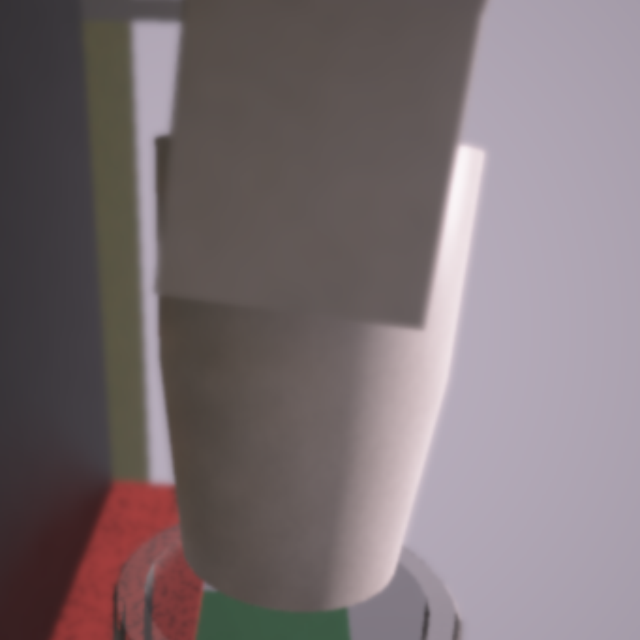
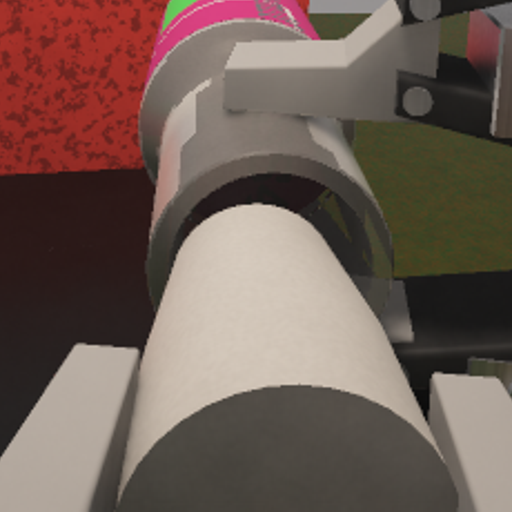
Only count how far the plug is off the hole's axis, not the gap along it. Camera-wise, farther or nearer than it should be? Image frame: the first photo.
Farther
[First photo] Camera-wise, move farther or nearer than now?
Nearer
